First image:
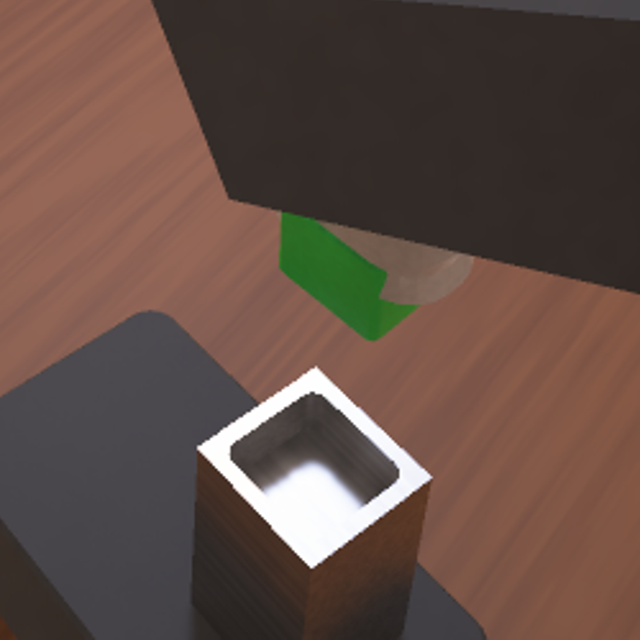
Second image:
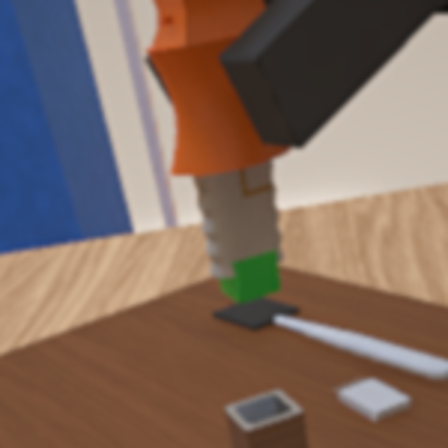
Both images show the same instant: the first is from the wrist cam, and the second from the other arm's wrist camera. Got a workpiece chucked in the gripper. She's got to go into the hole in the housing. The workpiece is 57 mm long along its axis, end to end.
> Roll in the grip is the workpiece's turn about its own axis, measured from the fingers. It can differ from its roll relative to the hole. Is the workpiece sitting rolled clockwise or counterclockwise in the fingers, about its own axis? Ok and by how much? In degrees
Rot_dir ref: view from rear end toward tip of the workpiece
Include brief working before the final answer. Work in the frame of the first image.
Across its tip, its midline runs from [320, 238] to [414, 310]
Square in the fingers, that would run from [316, 241] to [418, 306]
So it's rolled about 7° clockwise
=> Clockwise, 7 deg
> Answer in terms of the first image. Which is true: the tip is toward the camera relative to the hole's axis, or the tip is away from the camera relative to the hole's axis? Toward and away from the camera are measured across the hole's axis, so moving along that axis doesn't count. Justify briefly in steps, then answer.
The first image: tip at [366, 273], hole at [313, 462]
The second image: tip at [251, 291], hole at [262, 409]
Let g be the gap along the axis, d the offset away from the first image's camera, and s the offset to the right in the first image
s ≈ 2.6 mm
In the first image it looks 16.0 mm out along the axis: 0.58 g + 0.82 d - 0.01 s = 16.0
In the second image it looks 26.7 mm out along the axis: 0.9 g + 0.23 d + 0.37 s = 26.7
Solving: g = 28.8 mm, d = -0.8 mm
=> Toward
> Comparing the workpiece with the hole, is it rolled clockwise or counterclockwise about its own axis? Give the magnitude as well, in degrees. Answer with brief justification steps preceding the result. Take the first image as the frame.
Across its tip, its midline runs from [320, 238] to [414, 310]
Matched to the hole, that would run from [322, 236] to [411, 312]
So it's rolled about 3° counterclockwise
=> Counterclockwise, 3 deg
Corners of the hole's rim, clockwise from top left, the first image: [221, 450], [315, 386], [407, 474], [311, 545]
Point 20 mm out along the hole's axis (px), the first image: [329, 327]
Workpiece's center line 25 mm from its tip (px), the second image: [233, 171]
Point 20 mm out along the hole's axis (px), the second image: [249, 332]
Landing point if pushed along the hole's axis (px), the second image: [270, 404]
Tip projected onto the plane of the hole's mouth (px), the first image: [339, 475]
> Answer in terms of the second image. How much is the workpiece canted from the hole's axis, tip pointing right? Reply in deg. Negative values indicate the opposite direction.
-1
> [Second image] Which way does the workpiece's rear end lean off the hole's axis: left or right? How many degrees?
Right, 1 deg
